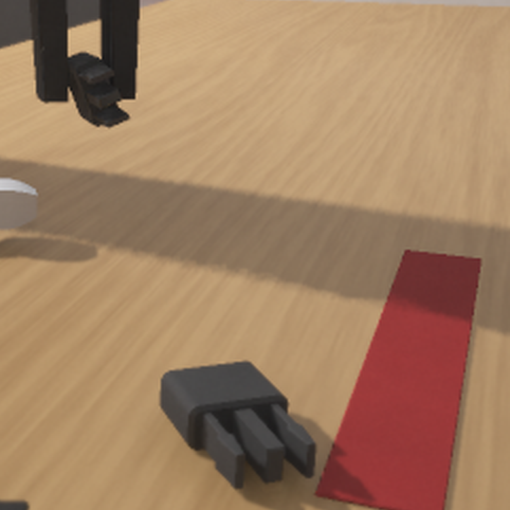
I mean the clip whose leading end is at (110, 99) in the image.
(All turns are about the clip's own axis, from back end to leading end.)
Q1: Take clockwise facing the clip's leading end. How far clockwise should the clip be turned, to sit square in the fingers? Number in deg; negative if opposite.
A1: 20

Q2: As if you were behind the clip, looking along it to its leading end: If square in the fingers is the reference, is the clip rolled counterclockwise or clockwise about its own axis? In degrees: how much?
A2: 20 degrees clockwise

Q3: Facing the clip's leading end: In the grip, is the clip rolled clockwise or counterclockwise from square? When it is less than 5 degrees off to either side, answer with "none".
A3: counterclockwise

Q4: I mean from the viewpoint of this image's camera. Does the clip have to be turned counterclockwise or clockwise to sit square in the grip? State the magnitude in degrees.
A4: 20 degrees clockwise
